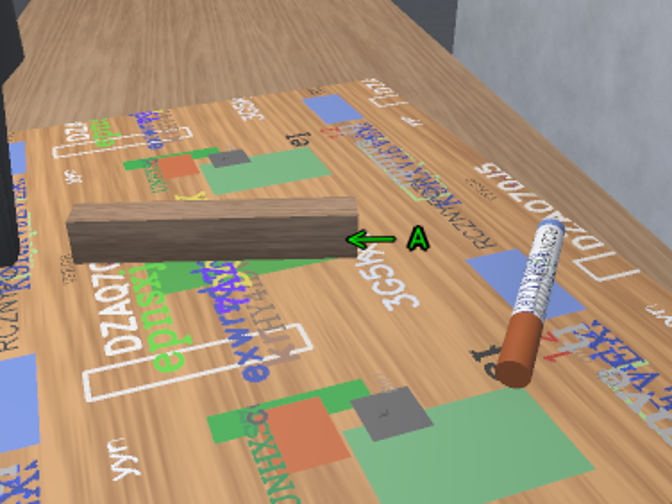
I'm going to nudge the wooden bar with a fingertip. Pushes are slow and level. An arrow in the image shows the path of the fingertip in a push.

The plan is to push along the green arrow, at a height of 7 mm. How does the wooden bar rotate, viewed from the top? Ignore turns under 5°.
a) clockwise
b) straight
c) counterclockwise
b
